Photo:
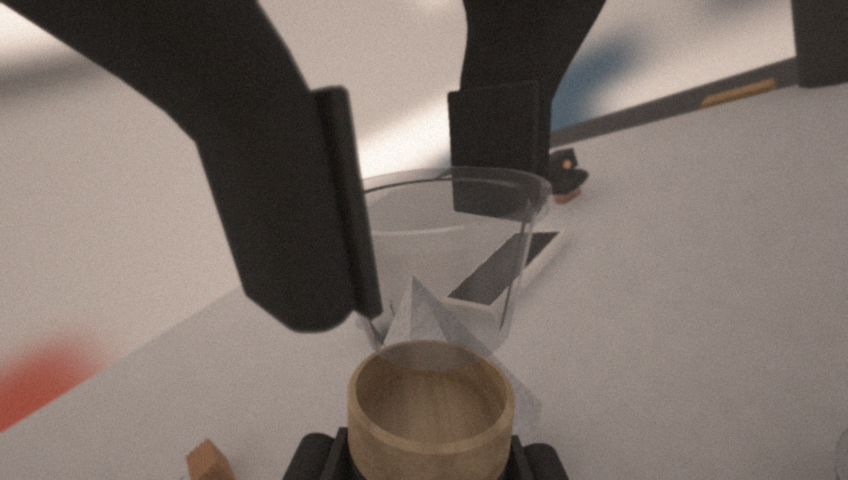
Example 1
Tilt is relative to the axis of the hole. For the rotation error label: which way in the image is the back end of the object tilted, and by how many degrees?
Left, 6.9°

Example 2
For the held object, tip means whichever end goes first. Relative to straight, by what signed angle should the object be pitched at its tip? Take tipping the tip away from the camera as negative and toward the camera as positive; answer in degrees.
+8.9°

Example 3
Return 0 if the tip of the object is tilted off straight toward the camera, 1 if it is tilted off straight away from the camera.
1

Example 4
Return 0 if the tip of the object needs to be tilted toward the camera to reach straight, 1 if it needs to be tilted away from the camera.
0

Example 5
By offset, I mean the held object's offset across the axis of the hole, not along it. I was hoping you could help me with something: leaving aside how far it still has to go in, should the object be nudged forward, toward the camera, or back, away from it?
back

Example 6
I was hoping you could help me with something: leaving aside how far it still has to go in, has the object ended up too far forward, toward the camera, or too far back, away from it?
forward
